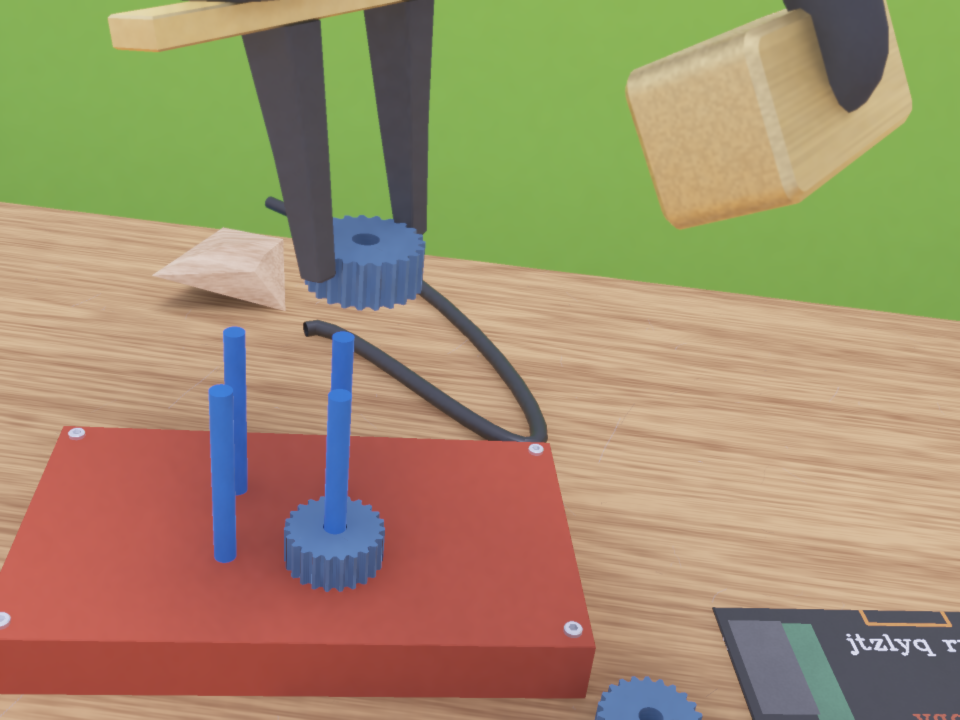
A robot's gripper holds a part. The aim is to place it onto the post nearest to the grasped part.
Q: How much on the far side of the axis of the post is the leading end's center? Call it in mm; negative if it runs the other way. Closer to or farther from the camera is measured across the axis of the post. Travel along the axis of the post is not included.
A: -4.8

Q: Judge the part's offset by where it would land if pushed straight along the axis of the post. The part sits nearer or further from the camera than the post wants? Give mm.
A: Nearer, 4.8 mm.

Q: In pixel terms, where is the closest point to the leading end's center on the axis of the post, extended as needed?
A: (344,272)

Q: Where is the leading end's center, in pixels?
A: (363,282)

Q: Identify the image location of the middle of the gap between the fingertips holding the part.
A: (367,256)

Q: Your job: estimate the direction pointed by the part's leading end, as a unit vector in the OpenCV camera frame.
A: [-0.10, 0.85, 0.51]

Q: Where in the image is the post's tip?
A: (340,395)

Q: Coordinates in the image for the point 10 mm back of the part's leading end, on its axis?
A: (365,244)

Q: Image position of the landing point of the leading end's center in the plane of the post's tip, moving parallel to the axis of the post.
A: (357,406)

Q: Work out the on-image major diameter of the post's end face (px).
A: 24 px

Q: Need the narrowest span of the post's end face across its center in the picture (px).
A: 13 px

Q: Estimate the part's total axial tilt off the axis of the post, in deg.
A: 0 degrees
